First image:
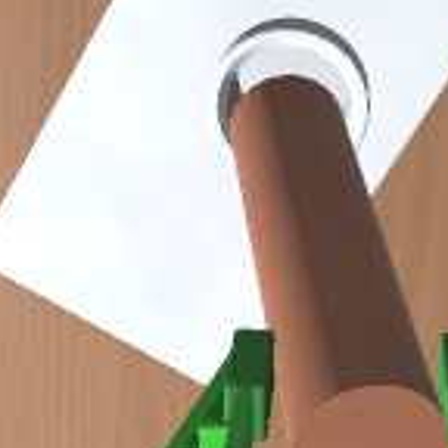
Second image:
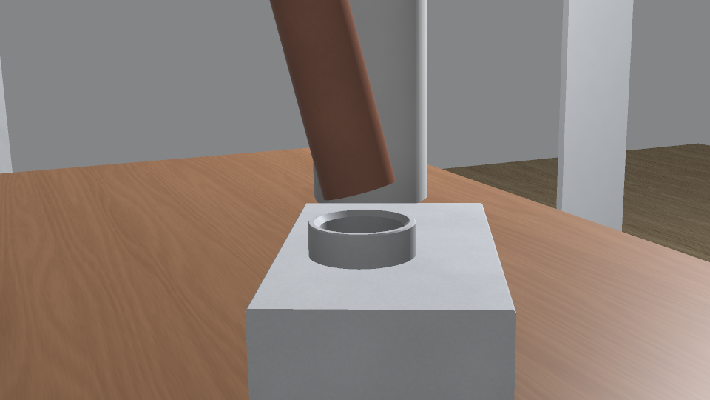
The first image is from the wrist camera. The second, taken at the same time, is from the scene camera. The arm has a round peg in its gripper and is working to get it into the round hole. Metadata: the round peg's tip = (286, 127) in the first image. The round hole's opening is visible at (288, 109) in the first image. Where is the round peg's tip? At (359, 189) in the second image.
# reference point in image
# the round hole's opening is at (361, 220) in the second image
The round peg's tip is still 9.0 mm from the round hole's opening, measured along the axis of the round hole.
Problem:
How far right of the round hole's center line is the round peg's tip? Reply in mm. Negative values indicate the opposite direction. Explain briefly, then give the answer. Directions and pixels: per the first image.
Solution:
Leading end at (286, 127), round hole at (288, 109)
Gap along the axis ≈ 9.0 mm
Pushed straight in, it lands at (289, 114)
Its miss has a component of 1.3 px right
Scale that way ≈ 5.16 px/mm
Offset = 1.3 / 5.16 = 0.3 mm
Answer: 0.3

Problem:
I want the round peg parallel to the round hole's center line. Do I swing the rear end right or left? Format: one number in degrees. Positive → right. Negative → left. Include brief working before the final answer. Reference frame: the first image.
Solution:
Leading end at (286, 127)
50 mm back along its center line: (324, 271)
If it were straight, that would be at (270, 217)
The difference has a component of 63.7 px right
At about 6.34 px/mm, that's 63.7 / 6.34 = 10.0 mm
Its rear end leans asin(10.0 / 50) = 12° that way, so its leading end points left
Answer: -12

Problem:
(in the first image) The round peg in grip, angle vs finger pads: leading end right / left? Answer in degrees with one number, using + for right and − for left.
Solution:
-10

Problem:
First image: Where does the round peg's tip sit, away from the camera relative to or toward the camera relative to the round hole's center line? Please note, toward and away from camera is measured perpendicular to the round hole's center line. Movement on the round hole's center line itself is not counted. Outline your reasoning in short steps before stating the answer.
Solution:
The first image: leading end at (286, 127), round hole at (288, 109)
The second image: leading end at (359, 189), round hole at (361, 220)
Let g be the gap along the axis, d the offset away from the first image's camera, and s the offset to the right in the first image
s ≈ 0.2 mm
In the first image it looks 3.4 mm out along the axis: 0.27 g + 0.96 d = 3.4
In the second image it looks 9.0 mm out along the axis: 0.97 g + 0.23 d - 0.07 s = 9.0
Solving: g = 9.1 mm, d = 1.0 mm
Answer: Away

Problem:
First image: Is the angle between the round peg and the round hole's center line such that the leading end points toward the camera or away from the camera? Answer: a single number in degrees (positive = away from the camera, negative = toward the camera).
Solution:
-9

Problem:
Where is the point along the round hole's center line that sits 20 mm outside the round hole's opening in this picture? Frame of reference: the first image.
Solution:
(283, 139)

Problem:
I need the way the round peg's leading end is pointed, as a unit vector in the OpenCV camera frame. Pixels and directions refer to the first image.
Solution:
[-0.15, -0.58, 0.80]

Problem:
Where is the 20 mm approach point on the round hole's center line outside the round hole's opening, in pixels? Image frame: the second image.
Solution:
(360, 152)

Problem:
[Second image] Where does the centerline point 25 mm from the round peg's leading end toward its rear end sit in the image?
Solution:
(337, 105)

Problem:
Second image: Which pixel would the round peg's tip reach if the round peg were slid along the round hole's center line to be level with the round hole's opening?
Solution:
(360, 220)
